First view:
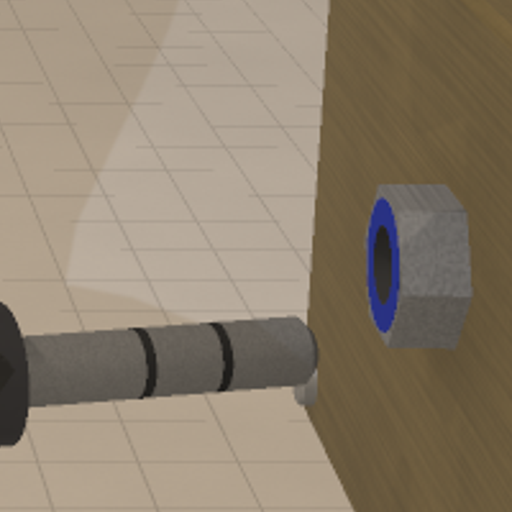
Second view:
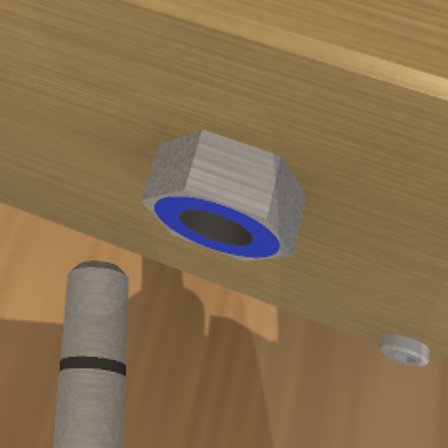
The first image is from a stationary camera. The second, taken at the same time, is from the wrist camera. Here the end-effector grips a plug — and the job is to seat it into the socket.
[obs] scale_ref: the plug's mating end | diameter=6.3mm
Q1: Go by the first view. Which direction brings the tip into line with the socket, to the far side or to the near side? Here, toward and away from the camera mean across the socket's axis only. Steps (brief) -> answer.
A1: The first view: tip at (307, 350), socket at (383, 264)
The second view: tip at (98, 267), socket at (215, 227)
Let g be the gap along the axis, d the offset away from the first view's camera, and s the offset downward in the first view
s ≈ 7.7 mm
In the first view it looks 6.9 mm out along the axis: 0.97 g + 0.23 d = 6.9
In the second view it looks -10.3 mm across the axis (right is positive): -0.95 d + 0.33 s = -10.3
Solving: g = 3.9 mm, d = 13.5 mm
Answer: near side

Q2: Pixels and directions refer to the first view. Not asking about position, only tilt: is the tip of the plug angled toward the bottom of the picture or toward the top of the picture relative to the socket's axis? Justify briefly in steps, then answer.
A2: Tip at (307, 350)
20 mm back along its center line: (106, 365)
If it were straight, that would be at (90, 346)
The difference has a component of 18.1 px toward the bottom of the picture
At about 11.08 px/mm, that's 18.1 / 11.08 = 1.6 mm
Its back end leans asin(1.6 / 20) = 5° that way, so its tip points toward the top of the picture
Answer: up

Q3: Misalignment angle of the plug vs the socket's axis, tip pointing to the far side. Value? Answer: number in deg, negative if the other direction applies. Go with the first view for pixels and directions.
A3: 16
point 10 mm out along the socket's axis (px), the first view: (268, 262)
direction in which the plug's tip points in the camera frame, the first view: [0.96, -0.03, 0.27]
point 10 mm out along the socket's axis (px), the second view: (185, 340)
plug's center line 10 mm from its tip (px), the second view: (92, 375)
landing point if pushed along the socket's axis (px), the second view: (111, 231)
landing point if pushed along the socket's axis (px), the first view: (349, 350)

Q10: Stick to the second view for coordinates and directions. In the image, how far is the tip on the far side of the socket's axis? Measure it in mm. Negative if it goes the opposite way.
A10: 12.4

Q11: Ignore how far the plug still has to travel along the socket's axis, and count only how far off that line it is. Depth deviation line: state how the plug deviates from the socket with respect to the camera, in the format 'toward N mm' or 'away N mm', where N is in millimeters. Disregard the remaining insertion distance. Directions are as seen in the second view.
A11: away 12.4 mm

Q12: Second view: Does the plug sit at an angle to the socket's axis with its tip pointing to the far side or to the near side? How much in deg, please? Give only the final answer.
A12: far side, 2 deg
